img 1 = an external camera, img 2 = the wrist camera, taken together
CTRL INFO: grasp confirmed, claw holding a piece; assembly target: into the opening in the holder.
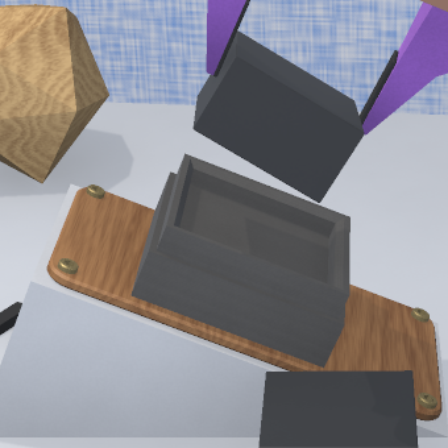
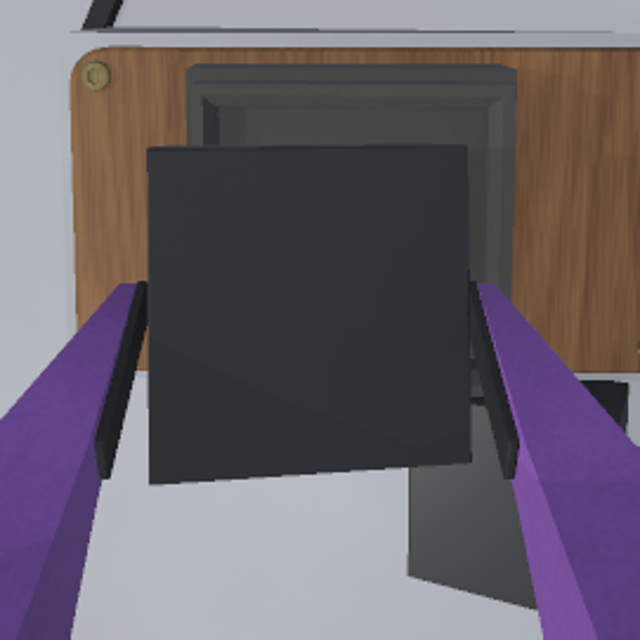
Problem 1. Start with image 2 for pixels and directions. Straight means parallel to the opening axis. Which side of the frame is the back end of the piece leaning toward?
Right
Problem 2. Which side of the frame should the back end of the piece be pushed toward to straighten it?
Left
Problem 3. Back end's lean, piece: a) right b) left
a
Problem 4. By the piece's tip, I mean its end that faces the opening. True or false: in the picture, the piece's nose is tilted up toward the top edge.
False
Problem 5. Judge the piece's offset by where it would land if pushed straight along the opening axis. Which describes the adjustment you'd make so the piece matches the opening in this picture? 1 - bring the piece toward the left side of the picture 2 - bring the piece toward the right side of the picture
2
